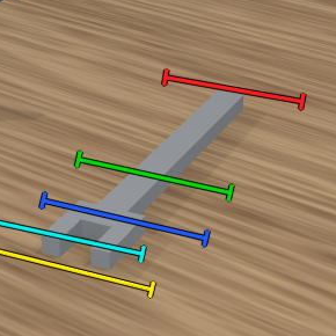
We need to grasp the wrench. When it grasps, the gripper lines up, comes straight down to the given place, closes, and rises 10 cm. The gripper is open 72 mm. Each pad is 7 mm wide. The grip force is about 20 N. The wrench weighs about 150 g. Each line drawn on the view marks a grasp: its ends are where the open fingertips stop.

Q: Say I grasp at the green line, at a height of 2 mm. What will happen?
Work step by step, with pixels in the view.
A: Open fingertips: (78, 159) and (230, 192)
Way in: clear.
The fingers overlap it by 6 mm from their tips.
Width at the pads: 12 mm
Once gripped, the pads press on it head-on.
Weight: about 150 g
Center of mass: (156, 172), 0 mm horizontally from the middle of where it's gripped
The pads can hold that.
Answer: It's held firmly, and lifts cleanly.
